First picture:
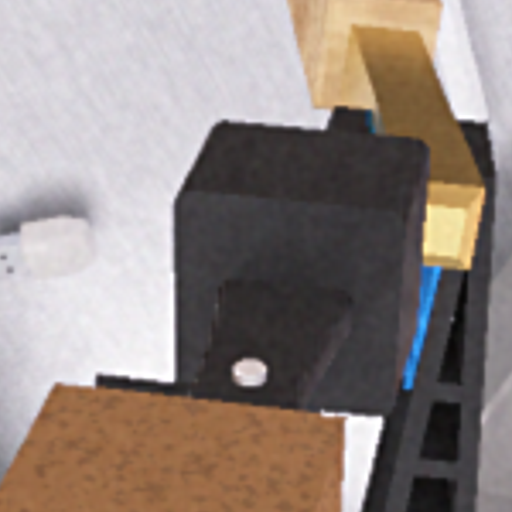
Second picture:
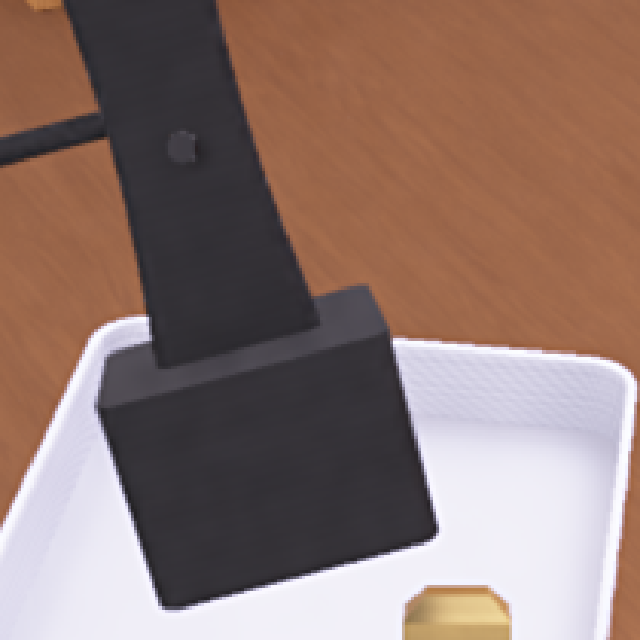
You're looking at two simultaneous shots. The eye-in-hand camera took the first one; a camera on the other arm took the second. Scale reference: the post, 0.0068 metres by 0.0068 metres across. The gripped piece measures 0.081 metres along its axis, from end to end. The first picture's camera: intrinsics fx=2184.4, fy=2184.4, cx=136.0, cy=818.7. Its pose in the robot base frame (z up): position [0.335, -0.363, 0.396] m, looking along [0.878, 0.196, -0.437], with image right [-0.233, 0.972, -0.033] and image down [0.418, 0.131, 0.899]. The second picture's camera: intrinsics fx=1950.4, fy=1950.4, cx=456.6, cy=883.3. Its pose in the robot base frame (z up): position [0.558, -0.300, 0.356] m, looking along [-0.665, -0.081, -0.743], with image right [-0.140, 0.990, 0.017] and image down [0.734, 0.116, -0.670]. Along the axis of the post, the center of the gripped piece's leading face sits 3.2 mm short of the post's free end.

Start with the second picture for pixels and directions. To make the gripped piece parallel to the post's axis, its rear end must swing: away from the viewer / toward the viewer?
away

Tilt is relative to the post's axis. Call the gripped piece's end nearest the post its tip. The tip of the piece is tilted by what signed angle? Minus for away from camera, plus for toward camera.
-9.1°

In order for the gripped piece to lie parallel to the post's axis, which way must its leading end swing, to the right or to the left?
left

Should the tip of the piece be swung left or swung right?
It should be swung left.

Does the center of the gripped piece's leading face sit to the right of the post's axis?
no

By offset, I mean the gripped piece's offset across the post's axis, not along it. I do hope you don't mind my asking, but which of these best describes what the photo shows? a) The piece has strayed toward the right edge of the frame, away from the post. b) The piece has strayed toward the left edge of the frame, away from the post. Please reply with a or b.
b

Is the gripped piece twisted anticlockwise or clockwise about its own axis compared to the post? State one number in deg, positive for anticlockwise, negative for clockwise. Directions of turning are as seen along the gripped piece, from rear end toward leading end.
+6.1
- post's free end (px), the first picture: (437, 231)
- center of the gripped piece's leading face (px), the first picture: (316, 231)
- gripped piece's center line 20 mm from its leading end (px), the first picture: (264, 359)
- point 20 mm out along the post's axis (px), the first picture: (470, 324)
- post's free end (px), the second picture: (457, 590)
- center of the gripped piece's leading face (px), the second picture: (294, 538)
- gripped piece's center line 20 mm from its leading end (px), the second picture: (201, 211)
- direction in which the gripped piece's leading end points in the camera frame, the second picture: [0.23, 0.86, 0.45]
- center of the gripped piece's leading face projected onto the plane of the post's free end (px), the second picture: (296, 590)
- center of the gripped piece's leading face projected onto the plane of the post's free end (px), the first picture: (313, 217)

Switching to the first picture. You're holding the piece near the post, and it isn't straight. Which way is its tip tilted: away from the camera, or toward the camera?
toward

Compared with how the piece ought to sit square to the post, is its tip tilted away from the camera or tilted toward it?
Toward it
